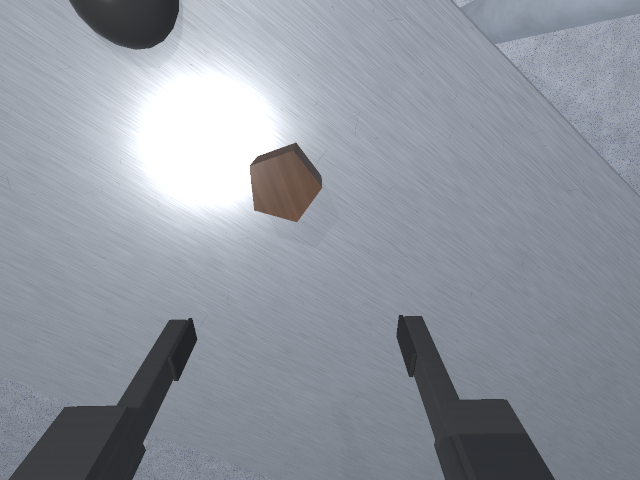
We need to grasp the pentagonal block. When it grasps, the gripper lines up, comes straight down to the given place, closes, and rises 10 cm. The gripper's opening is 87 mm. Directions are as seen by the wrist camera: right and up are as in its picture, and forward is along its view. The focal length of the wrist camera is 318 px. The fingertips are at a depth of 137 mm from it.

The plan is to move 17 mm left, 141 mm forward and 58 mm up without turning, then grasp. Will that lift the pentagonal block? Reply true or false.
false
